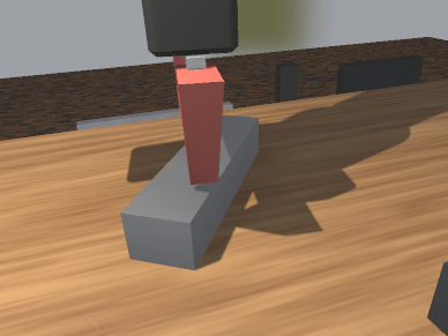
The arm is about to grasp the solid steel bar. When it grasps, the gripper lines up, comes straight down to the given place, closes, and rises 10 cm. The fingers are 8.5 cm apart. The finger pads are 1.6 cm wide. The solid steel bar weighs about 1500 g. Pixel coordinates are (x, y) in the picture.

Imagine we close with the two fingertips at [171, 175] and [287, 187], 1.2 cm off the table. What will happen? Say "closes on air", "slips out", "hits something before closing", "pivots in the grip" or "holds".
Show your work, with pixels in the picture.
Way in: clear.
The fingers overlap it by 2.0 cm from their tips.
Width at the pads: 3.9 cm
Once gripped, the pads press on it head-on.
Weight: about 1500 g
Center of mass: [206, 174], 0.1 cm horizontally from the middle of where it's gripped
The pads can hold that.
Answer: holds
